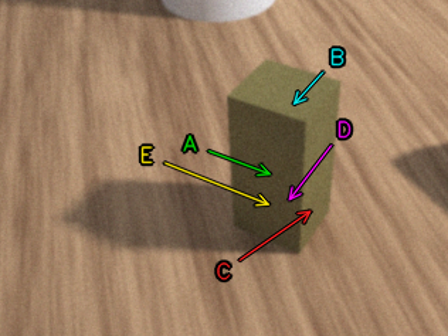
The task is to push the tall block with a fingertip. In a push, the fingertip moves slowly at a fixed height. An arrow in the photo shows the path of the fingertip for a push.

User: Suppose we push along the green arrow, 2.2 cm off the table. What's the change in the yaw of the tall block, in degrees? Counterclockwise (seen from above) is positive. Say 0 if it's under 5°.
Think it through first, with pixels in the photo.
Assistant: The push goes from (208, 151) to (269, 173).
In the photo, it goes mostly right.
The center of mass is at (283, 159). Projected to the push's height, it's at (282, 179).
The push's line passes through the center of mass.
Pushing right, through the center of mass, slides it with almost no turn.
Answer: 0
